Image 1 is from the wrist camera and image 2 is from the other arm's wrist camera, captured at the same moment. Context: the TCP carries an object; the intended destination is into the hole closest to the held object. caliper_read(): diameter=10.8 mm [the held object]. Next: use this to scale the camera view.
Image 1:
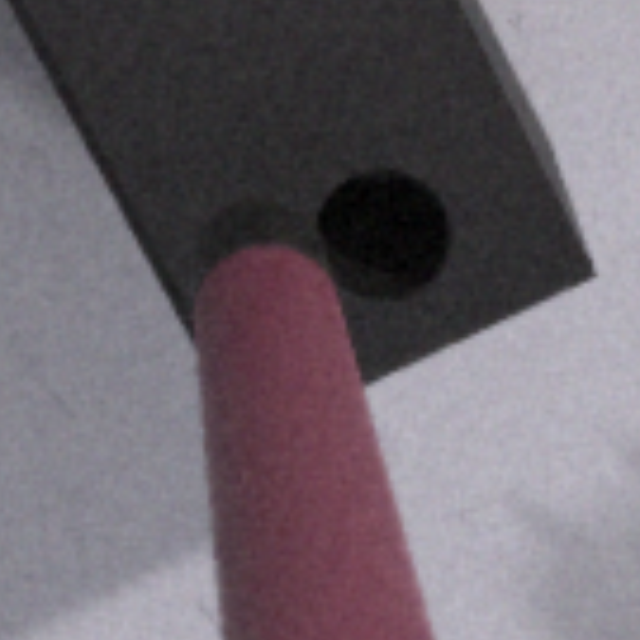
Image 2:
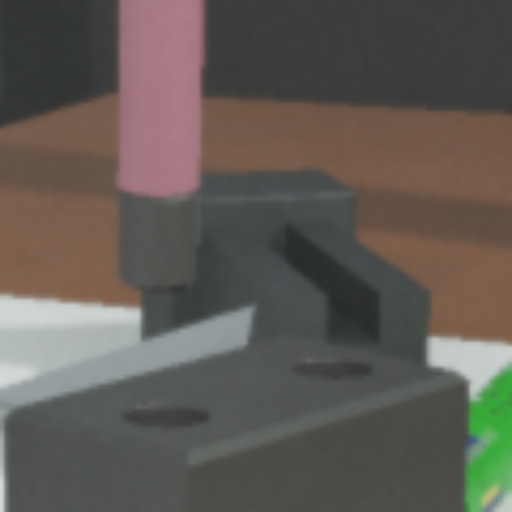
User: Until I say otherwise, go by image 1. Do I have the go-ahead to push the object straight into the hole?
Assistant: No. Swing the object's back end 5° left, pivoting on its leading end. Shift the object 10.0 mm right and 2.4 mm toward the bottom of the picture. Then slide it straight in.
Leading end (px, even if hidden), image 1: (256, 261)
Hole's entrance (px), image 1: (381, 236)
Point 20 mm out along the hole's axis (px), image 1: (383, 304)
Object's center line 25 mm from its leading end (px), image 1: (276, 366)
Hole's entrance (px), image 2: (166, 415)
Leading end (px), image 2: (156, 282)
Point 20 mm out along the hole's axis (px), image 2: (166, 268)
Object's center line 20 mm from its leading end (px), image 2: (159, 139)
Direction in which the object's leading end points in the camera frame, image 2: [0.01, 0.93, 0.36]
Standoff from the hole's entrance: 16.0 mm
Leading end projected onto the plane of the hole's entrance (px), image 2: (156, 395)
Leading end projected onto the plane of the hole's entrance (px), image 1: (264, 210)
